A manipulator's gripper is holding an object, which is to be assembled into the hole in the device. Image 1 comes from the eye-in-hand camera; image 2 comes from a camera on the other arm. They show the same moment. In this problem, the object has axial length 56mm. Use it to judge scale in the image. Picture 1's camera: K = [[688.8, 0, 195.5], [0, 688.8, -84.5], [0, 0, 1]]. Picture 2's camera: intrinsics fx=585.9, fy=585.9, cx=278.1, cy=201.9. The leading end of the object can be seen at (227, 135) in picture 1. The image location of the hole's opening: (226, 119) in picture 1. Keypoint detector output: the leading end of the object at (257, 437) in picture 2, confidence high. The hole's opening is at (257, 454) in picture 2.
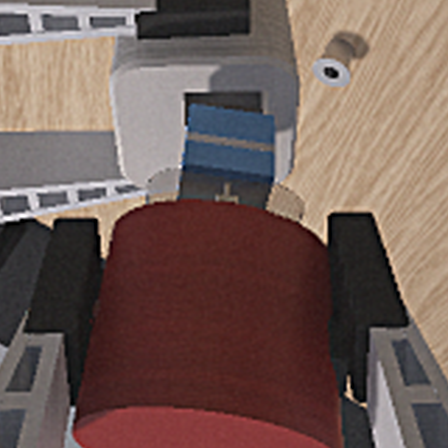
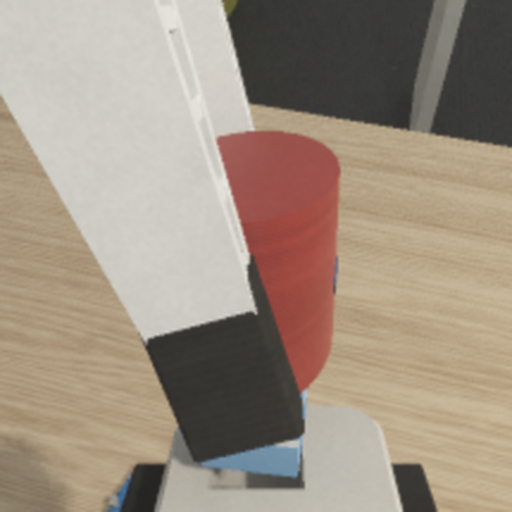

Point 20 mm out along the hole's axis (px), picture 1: (230, 202)
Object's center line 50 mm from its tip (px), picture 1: (209, 403)
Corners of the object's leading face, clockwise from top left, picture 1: (192, 103), (272, 115), (259, 165), (184, 154)
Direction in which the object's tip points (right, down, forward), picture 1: [0.09, -0.55, 0.83]
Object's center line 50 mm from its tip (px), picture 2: (253, 203)
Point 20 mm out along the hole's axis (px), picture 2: (256, 367)
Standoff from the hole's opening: 4 mm
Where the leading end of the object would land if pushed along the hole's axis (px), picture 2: (258, 454)
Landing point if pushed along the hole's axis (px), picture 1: (226, 120)
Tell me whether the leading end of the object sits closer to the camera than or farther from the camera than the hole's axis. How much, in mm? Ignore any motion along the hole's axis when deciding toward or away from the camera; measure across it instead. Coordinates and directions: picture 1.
0 mm
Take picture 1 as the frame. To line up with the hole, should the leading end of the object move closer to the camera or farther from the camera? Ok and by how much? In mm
0 mm
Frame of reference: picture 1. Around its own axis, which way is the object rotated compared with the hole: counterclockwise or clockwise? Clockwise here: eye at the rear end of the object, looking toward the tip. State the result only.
Clockwise
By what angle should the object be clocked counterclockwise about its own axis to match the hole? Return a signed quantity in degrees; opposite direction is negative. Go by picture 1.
8
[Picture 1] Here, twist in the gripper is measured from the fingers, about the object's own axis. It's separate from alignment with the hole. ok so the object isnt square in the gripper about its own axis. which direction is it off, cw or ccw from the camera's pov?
cw
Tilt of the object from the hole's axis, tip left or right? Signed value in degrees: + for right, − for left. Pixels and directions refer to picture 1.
5
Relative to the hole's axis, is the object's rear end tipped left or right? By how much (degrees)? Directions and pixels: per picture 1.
Left, 5 degrees
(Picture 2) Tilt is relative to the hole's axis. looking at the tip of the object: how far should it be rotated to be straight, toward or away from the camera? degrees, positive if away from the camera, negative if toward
-5°
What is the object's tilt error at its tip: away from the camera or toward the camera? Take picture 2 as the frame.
The tip is off by 5° away from the camera.
